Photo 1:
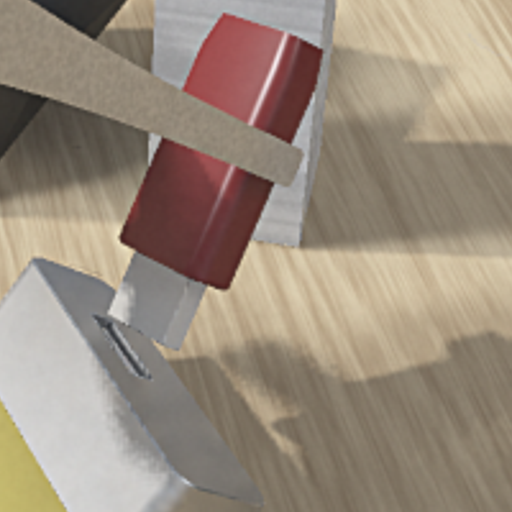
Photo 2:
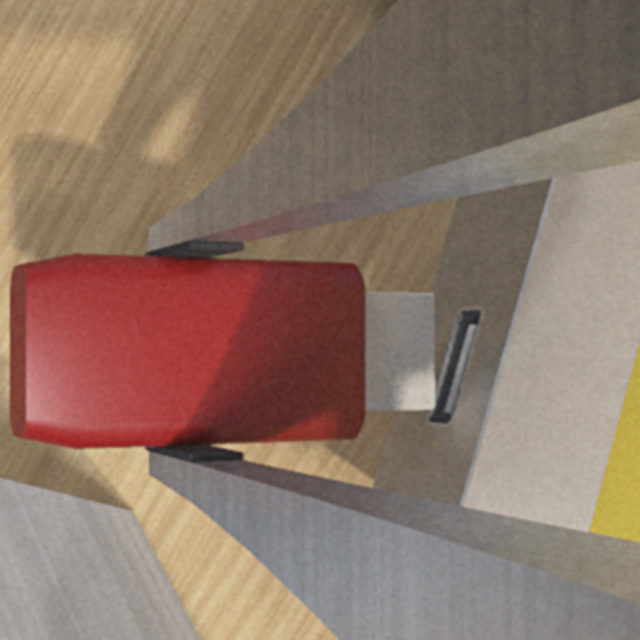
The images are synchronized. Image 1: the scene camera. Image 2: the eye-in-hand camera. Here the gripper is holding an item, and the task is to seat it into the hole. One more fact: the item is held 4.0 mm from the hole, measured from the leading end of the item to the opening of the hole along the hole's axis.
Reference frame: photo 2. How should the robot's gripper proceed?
Tilt the item's rear end 18 degrees up in the image and 5 degrees away from the camera, pivoting on its tip. Move the item 1.3 mm towards the camera. Then push it straight in.
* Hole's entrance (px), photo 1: (121, 346)
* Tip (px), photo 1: (142, 332)
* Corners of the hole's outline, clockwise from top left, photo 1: (91, 313), (111, 321), (153, 380), (132, 373)
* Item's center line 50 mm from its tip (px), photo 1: (265, 47)
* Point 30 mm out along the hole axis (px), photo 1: (231, 203)
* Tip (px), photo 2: (426, 351)
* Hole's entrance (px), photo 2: (454, 366)
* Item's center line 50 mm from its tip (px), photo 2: (42, 351)
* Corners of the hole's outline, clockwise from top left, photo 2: (459, 310), (482, 309), (449, 424), (427, 422)
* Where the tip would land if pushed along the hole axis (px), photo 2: (450, 361)
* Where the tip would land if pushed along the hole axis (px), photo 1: (128, 351)
